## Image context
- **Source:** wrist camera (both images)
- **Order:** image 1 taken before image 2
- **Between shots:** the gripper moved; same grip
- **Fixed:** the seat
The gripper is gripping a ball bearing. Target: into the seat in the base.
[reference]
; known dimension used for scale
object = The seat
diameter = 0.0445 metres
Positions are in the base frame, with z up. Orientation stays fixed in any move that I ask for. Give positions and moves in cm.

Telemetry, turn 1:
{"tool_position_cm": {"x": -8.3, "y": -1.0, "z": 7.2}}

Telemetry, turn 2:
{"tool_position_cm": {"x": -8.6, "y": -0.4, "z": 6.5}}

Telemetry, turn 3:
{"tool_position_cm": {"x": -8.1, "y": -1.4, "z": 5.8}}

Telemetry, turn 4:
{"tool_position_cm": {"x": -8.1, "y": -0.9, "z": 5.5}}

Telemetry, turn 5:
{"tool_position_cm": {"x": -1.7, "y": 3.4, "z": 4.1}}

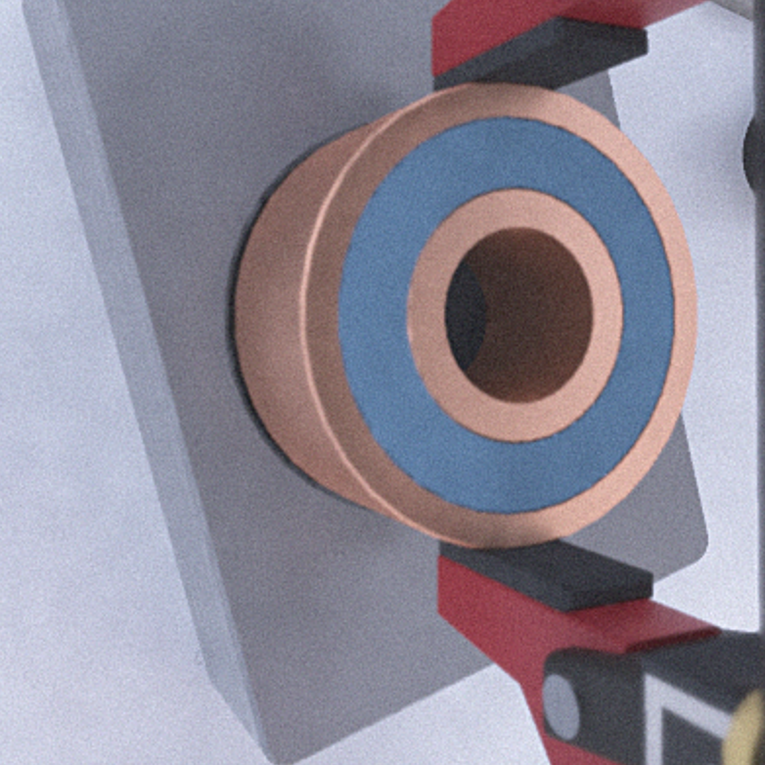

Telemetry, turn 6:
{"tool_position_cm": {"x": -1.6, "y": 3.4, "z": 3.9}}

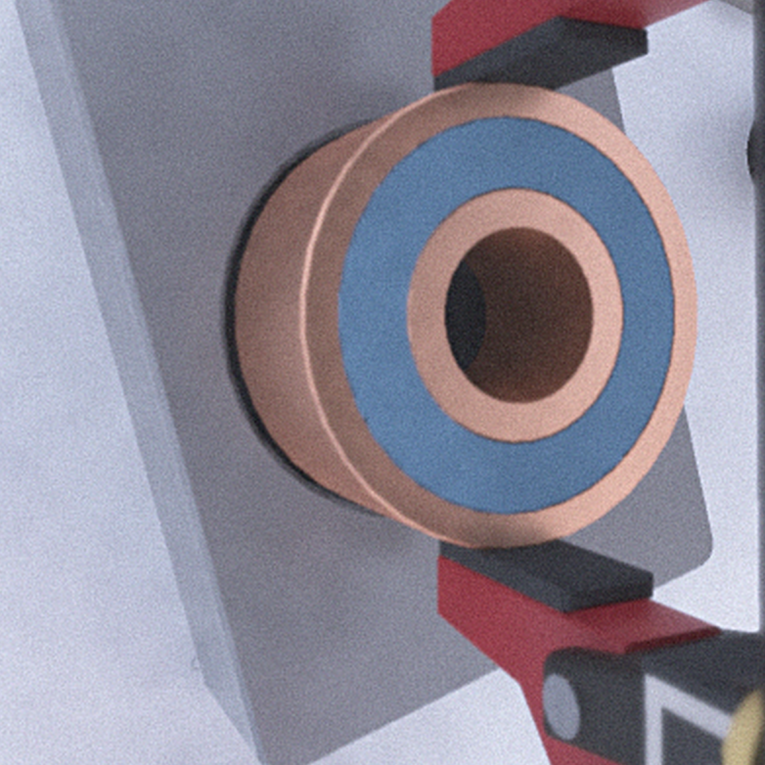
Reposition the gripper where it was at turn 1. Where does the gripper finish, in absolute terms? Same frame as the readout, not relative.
{"x": -8.3, "y": -1.0, "z": 7.2}
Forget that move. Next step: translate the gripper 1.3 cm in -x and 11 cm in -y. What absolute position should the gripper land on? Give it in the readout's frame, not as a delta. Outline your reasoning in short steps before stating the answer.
Now at {"x": -1.6, "y": 3.4, "z": 3.9}
Move by {"x": -1.3, "y": -11.0, "z": 0.0}
x: -1.6 - 1.3 = -2.9
y: 3.4 - 11.0 = -7.6
z: 3.9 + 0.0 = 3.9
Answer: {"x": -2.9, "y": -7.6, "z": 3.9}
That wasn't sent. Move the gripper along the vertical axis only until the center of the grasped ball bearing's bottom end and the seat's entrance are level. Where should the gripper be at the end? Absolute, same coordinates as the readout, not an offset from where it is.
{"x": -1.6, "y": 3.4, "z": 3.7}
